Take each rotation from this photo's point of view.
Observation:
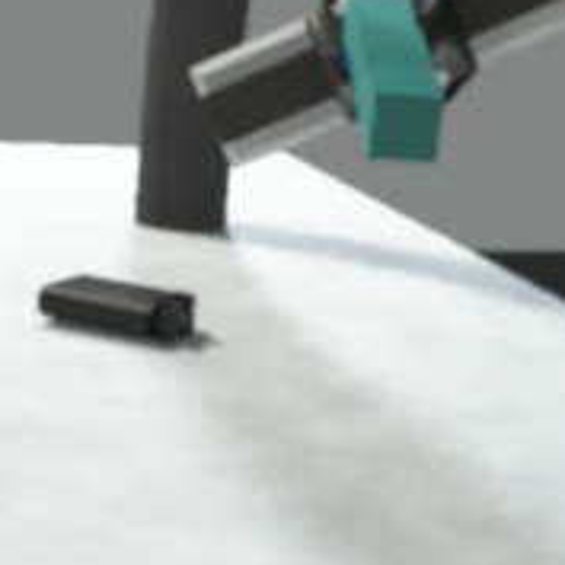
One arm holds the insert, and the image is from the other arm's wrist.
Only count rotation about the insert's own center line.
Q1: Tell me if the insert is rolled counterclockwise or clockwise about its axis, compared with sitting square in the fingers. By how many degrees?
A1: 29° clockwise
